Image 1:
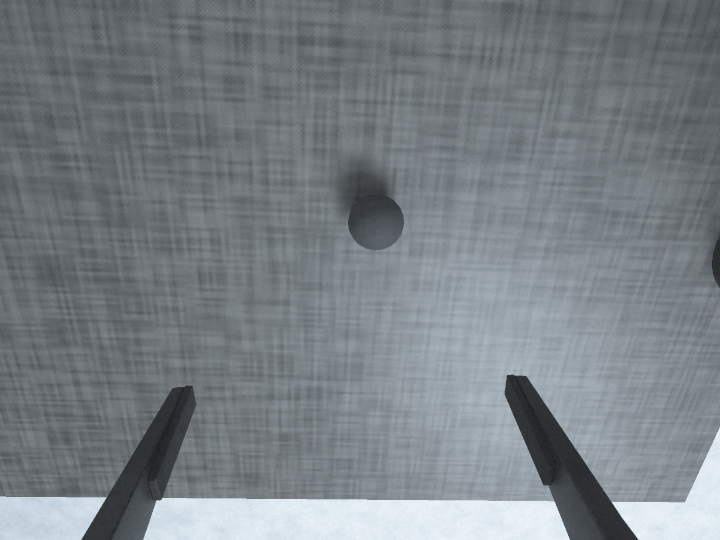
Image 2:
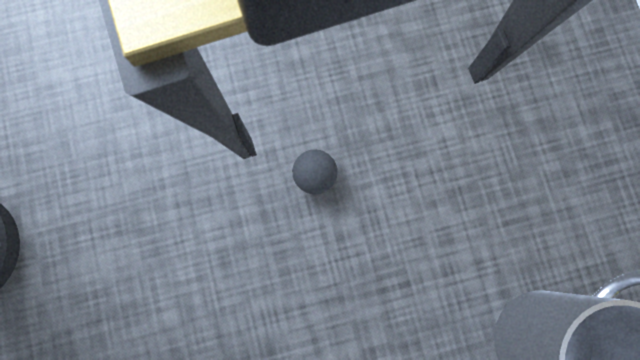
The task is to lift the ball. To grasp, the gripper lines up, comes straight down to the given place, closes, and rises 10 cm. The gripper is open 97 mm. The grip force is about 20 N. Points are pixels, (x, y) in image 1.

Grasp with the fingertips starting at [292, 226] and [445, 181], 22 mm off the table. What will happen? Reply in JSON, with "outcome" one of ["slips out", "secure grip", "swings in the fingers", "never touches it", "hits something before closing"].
{"outcome": "slips out"}
